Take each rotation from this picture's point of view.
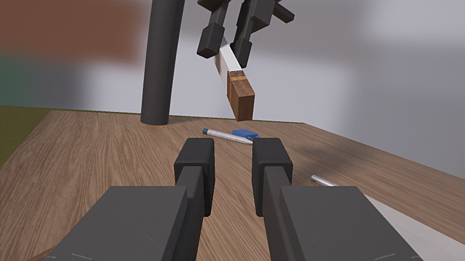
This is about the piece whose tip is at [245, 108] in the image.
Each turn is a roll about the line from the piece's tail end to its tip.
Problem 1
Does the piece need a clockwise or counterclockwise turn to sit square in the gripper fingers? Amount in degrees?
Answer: clockwise, 30.6°
